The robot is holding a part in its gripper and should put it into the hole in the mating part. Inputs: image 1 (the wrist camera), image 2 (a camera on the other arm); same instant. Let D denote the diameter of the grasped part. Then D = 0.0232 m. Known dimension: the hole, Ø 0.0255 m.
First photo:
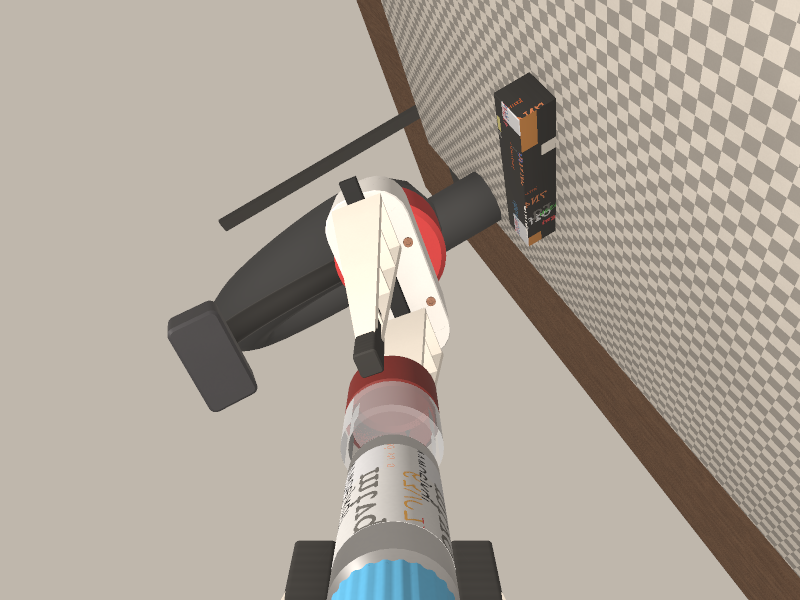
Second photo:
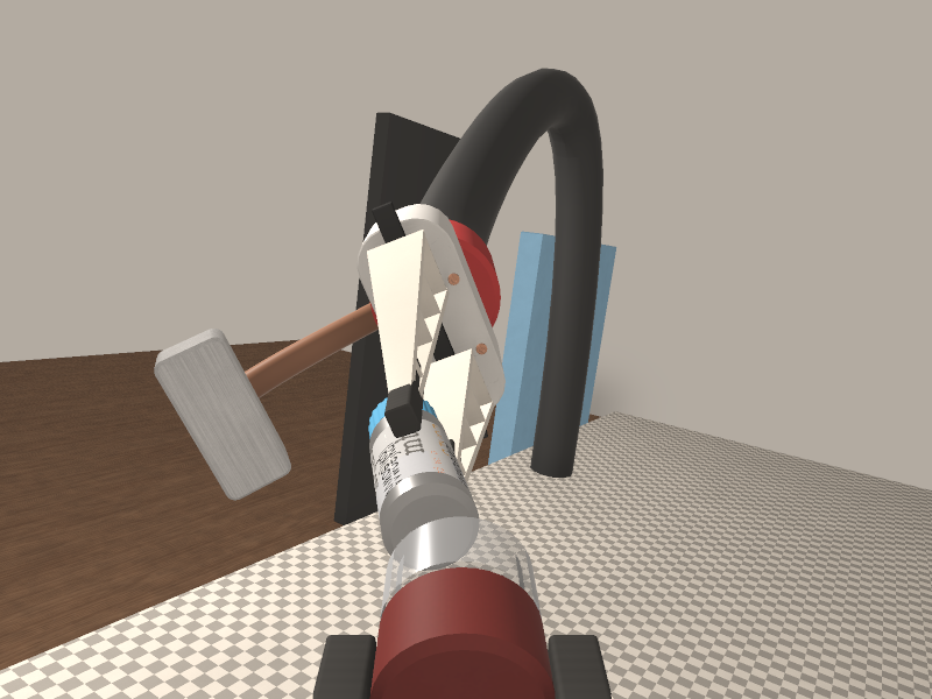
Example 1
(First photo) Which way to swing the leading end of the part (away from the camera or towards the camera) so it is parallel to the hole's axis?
towards
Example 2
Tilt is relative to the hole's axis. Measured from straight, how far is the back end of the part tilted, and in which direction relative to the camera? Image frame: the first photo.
10°, toward the camera
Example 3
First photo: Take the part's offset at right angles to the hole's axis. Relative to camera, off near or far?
Near
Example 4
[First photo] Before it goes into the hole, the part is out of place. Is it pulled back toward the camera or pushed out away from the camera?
Pulled back
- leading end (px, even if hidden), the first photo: (393, 473)
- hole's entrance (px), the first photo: (392, 449)
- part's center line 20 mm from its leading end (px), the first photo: (393, 517)
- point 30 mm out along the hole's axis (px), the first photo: (391, 524)
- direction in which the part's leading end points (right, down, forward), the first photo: [0.00, -0.19, 0.98]
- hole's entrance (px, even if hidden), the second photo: (459, 579)
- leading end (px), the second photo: (432, 532)
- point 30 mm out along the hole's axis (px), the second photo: (457, 496)
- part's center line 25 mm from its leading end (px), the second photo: (418, 481)
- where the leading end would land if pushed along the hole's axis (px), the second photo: (430, 590)
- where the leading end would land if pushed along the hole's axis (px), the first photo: (393, 430)
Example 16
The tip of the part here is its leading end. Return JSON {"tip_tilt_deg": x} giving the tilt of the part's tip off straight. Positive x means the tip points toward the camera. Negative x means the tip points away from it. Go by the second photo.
{"tip_tilt_deg": 4}
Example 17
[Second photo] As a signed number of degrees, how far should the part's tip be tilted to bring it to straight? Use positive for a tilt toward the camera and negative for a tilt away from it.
-4°
